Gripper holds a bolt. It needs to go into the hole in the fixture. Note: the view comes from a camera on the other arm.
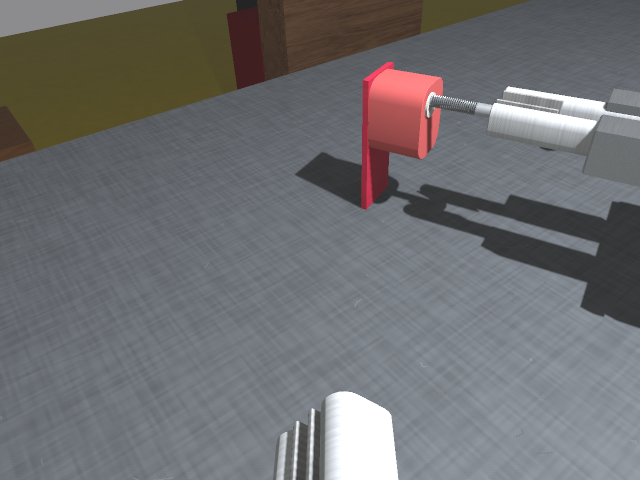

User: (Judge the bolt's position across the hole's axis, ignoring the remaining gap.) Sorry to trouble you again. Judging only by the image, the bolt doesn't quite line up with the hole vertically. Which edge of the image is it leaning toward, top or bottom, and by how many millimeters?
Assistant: Top, 2.7 mm
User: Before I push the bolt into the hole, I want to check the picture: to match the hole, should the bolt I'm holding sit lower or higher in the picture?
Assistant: lower
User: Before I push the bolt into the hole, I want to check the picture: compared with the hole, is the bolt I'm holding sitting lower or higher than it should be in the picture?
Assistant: higher
